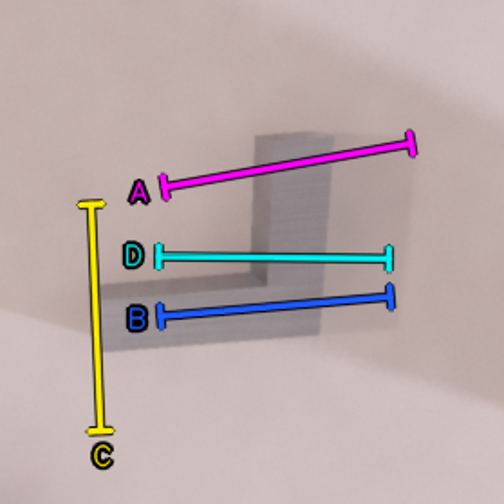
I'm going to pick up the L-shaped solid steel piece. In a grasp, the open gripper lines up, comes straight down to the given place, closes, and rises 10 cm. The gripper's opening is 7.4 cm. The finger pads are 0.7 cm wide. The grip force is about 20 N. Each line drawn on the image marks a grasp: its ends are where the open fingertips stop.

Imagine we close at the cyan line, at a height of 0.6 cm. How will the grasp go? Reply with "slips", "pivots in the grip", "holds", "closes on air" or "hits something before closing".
holds
